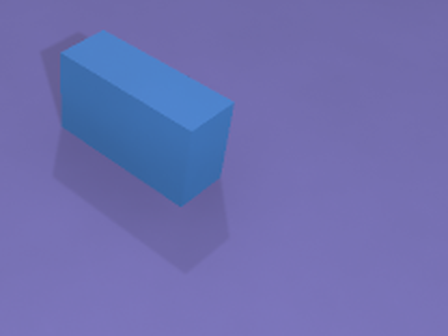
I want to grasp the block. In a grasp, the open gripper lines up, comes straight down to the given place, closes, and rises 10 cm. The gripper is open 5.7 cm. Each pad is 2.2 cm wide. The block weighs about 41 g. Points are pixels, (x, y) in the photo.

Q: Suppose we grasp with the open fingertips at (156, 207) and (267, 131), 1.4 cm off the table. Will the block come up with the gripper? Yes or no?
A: Yes
